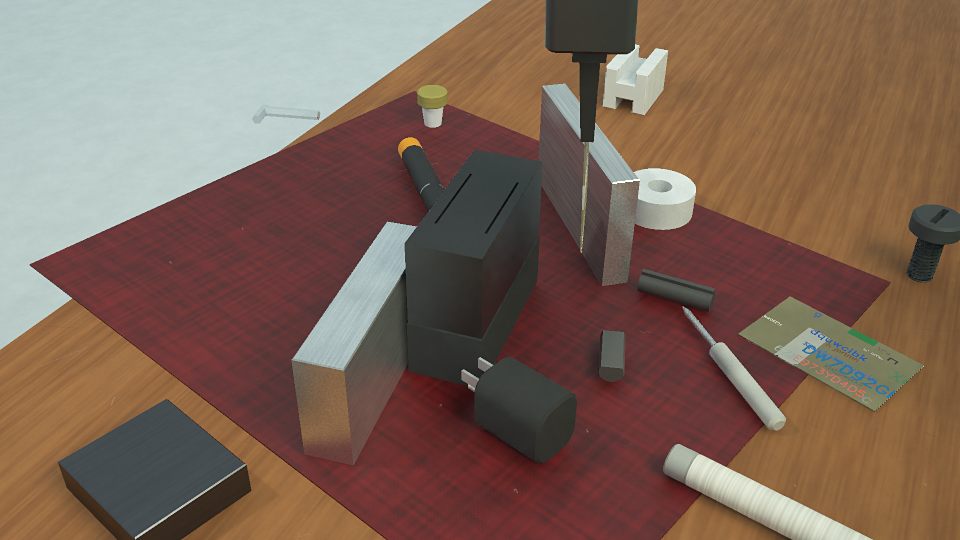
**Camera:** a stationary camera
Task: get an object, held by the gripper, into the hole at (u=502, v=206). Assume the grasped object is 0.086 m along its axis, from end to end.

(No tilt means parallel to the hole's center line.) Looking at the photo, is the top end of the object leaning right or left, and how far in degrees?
Left, 2.1°

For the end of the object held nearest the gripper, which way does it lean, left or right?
left

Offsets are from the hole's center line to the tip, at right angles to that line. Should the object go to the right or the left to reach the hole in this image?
The left

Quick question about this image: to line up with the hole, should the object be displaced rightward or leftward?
It should be displaced leftward.

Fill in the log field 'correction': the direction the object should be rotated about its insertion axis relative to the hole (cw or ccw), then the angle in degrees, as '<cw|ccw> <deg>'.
cw 11.6

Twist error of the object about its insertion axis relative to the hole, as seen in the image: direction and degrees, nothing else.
counterclockwise 11.6°

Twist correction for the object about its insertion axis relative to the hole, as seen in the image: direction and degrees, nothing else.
clockwise 11.6°

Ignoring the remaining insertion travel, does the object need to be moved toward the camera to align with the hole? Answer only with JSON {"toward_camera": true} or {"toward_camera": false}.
{"toward_camera": false}
